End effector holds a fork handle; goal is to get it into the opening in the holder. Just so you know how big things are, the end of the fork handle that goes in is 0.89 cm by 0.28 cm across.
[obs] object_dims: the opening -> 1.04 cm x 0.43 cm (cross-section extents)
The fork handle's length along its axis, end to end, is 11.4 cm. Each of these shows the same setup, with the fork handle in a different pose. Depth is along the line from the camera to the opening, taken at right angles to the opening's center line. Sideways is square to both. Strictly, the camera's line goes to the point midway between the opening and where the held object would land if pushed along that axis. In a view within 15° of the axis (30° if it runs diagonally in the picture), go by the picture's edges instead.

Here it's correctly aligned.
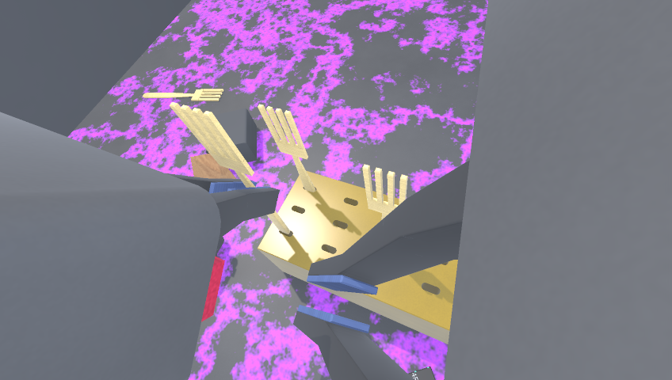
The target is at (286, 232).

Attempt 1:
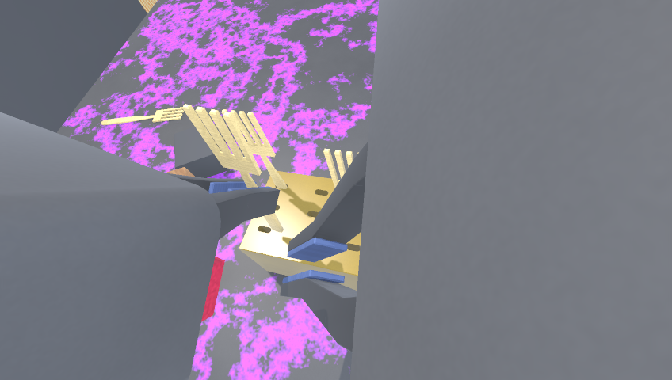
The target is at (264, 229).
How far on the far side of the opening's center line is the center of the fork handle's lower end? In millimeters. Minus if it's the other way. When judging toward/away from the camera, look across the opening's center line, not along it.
-12
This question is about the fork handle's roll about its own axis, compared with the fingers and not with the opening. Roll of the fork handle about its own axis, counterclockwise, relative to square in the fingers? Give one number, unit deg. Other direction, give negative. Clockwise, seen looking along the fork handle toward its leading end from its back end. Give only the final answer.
8
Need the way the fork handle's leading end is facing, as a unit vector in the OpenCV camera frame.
[0.06, 0.49, 0.87]
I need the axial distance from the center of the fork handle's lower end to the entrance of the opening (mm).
7

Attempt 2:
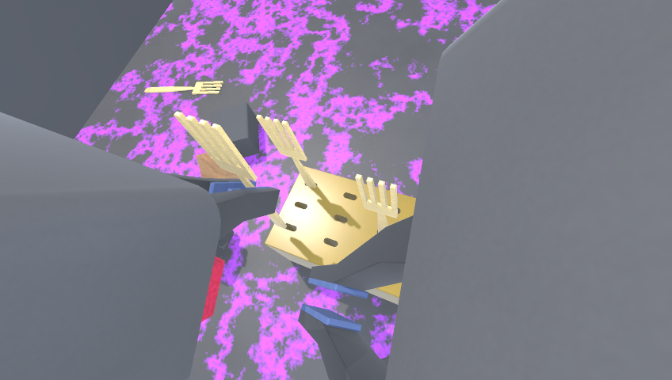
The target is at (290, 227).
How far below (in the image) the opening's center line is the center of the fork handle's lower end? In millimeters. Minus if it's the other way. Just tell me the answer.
3
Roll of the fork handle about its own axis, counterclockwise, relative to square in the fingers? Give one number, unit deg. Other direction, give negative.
0
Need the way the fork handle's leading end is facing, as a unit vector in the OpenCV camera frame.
[0.10, 0.43, 0.90]
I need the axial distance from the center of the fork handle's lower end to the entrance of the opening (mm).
12

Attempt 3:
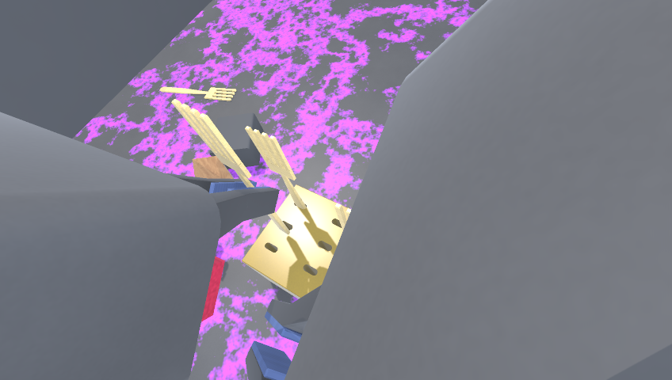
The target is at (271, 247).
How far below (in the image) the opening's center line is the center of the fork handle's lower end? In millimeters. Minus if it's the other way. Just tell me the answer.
-8
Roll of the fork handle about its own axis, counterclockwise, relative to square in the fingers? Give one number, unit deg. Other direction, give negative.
-11
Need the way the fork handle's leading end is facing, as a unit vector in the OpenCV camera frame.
[0.16, 0.50, 0.85]
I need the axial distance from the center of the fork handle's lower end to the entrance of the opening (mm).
5

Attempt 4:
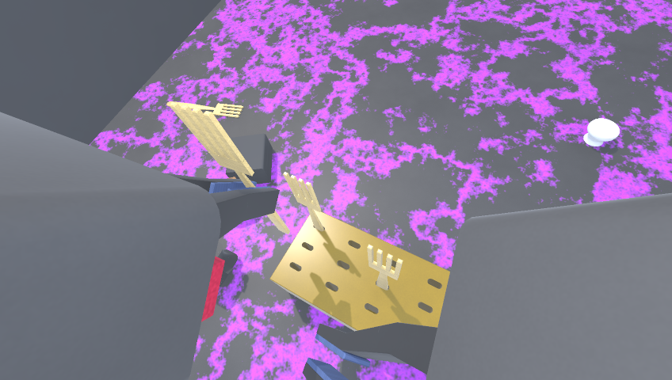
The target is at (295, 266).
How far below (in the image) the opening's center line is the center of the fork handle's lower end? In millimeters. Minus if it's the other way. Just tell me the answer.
-13
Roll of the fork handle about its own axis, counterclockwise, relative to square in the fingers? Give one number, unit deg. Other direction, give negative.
0
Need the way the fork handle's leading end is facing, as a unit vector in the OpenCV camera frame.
[0.16, 0.50, 0.85]
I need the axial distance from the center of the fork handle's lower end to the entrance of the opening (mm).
41
